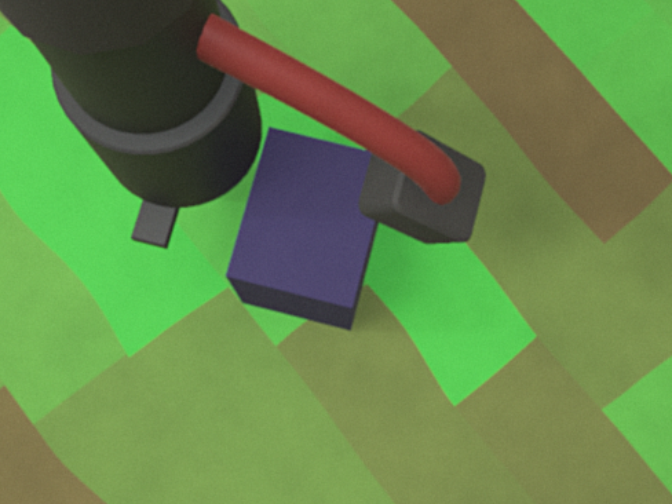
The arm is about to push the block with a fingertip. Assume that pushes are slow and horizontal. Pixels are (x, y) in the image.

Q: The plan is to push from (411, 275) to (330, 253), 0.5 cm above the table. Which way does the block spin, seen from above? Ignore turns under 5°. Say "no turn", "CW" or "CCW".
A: no turn

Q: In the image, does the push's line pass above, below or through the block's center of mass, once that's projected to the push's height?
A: Through it

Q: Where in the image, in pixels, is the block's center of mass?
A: (312, 234)
